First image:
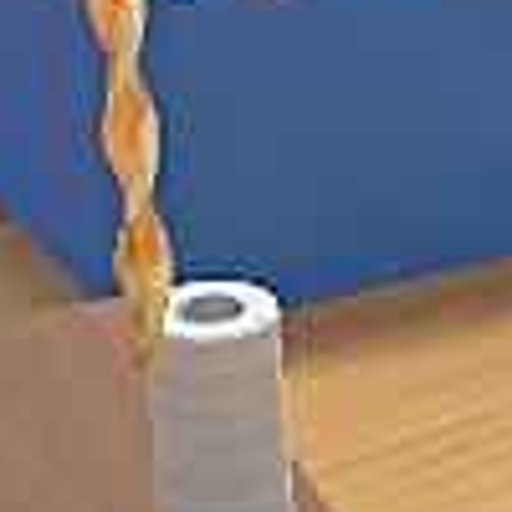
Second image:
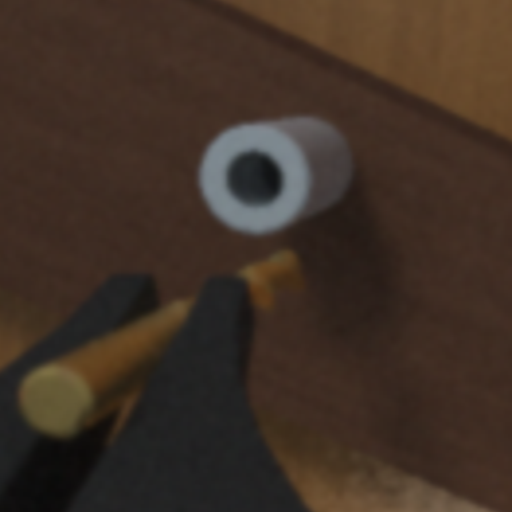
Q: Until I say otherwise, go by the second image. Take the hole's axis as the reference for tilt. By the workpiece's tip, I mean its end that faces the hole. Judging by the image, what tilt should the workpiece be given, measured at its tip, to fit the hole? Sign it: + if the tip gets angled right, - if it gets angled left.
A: -2°

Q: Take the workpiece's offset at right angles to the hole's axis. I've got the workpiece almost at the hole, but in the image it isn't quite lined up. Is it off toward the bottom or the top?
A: bottom

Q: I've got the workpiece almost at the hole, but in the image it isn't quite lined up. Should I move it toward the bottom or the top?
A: top

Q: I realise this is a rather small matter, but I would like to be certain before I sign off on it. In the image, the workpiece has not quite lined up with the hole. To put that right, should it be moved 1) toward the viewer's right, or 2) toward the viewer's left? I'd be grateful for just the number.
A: 2
